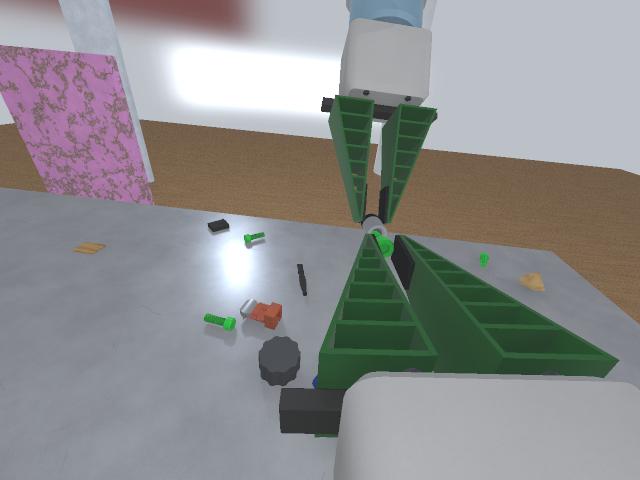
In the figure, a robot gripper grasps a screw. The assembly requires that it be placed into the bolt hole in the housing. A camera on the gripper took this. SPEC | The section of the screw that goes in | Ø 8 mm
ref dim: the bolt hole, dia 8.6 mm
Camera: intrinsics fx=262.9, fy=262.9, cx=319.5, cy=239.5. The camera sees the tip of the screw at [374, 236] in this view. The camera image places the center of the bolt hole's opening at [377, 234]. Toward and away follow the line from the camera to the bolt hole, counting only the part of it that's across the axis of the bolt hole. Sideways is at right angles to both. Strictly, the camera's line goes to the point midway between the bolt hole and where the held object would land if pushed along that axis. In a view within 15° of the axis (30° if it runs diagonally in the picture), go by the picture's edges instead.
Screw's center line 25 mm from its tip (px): [382, 246]
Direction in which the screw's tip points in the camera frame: [0.00, -0.27, 0.96]
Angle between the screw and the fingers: 13°
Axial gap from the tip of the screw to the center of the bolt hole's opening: 18.6 mm
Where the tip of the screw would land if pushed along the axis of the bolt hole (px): [368, 224]
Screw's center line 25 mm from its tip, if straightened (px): [384, 255]

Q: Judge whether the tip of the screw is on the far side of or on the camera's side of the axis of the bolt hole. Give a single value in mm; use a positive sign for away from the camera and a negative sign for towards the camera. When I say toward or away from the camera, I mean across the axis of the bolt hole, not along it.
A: -11.8

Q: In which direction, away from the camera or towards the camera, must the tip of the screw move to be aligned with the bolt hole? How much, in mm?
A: Away, 11.8 mm

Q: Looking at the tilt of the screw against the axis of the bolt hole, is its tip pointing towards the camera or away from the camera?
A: Away

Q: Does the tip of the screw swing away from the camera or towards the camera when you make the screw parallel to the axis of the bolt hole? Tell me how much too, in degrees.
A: Towards, 14°
